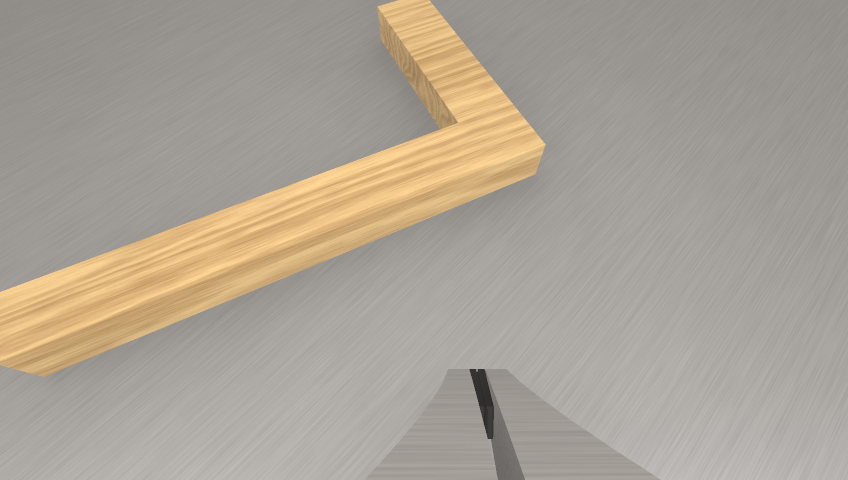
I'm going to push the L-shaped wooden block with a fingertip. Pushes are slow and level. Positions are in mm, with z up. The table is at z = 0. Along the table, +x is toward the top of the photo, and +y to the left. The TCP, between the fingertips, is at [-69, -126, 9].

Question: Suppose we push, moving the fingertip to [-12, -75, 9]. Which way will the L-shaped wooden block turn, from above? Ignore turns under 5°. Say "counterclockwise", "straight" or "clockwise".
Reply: clockwise

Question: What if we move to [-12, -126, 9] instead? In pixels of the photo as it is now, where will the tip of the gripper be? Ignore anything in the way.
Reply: [465, 184]

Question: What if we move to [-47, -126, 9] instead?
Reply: [471, 296]
